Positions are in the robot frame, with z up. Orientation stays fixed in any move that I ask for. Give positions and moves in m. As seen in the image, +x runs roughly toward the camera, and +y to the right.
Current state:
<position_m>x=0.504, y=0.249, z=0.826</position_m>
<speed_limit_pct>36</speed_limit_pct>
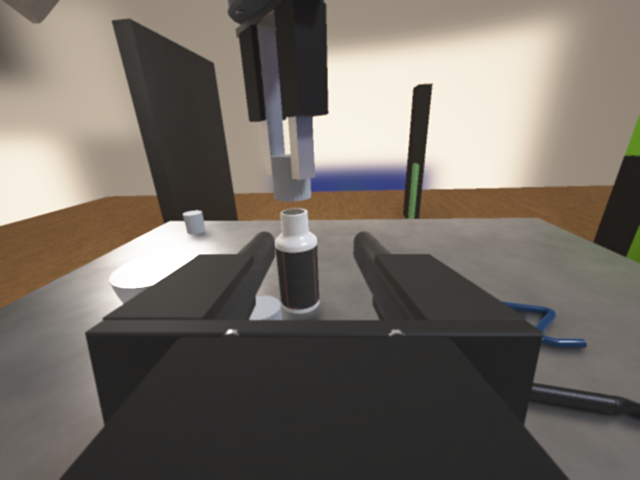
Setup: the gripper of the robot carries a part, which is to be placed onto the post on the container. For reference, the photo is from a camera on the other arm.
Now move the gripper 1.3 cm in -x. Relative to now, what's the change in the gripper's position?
x=-0.013, y=0.000, z=0.000
